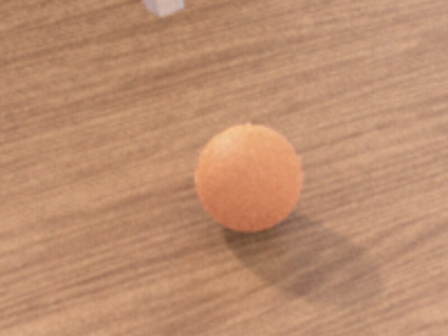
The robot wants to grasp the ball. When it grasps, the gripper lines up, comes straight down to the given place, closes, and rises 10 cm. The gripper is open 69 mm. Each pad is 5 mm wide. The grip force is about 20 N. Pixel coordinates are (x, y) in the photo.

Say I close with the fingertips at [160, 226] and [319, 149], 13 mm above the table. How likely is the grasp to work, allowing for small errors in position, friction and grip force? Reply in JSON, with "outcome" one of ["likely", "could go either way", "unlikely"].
{"outcome": "likely"}
